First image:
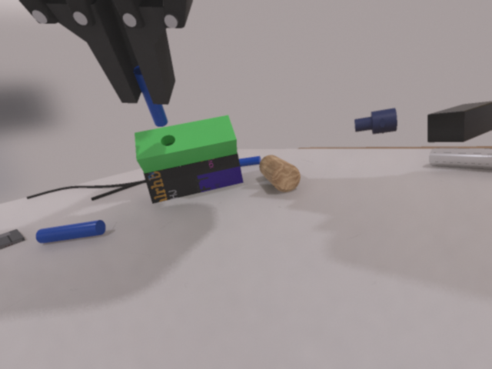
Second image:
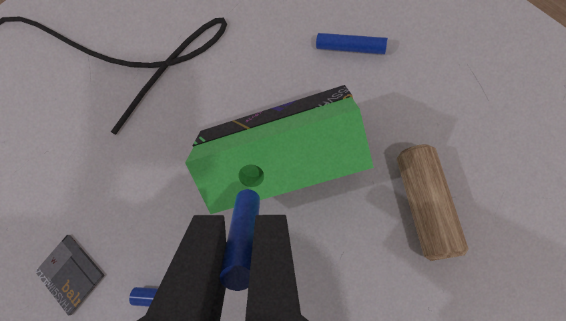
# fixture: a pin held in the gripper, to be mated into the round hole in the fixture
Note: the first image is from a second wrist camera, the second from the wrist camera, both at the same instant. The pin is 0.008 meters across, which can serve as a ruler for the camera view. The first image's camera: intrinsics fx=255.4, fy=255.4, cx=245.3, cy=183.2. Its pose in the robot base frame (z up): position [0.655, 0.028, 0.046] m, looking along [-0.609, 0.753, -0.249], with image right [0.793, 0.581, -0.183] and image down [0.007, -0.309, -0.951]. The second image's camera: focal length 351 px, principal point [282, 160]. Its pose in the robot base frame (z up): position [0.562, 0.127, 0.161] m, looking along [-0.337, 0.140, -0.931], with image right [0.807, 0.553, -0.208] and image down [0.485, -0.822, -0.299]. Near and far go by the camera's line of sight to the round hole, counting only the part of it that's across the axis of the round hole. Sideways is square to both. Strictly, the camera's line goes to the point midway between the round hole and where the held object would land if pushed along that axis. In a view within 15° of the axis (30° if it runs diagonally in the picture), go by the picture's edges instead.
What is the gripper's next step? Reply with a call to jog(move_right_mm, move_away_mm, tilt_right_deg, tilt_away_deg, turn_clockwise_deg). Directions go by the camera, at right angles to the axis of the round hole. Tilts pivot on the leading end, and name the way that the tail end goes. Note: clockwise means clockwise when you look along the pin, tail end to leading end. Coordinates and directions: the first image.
jog(0.0, 0.0, 0, 0, 0)
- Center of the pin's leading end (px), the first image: [161, 122]
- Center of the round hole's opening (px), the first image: [168, 140]
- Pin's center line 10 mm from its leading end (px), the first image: [156, 109]
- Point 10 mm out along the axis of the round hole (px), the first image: [164, 129]
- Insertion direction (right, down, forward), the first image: [-0.01, 0.52, 0.85]
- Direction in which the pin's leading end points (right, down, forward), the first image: [-0.01, 0.52, 0.85]
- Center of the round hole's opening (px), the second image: [251, 176]
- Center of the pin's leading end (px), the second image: [247, 199]
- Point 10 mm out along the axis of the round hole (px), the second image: [249, 189]
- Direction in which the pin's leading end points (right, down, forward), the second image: [-0.01, -0.43, 0.90]
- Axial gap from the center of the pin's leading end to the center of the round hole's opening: 16.5 mm
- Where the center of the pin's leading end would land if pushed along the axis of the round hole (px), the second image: [251, 176]
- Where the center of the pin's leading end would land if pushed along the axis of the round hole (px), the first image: [168, 140]
